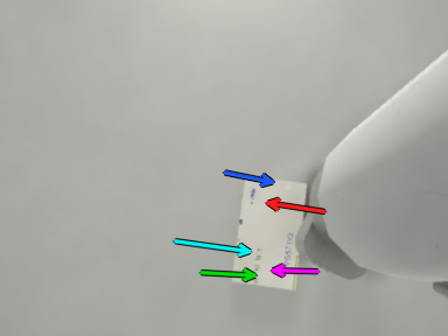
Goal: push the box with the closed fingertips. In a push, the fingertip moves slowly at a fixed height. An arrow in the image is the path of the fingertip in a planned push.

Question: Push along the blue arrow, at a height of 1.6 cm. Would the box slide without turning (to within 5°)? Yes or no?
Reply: No
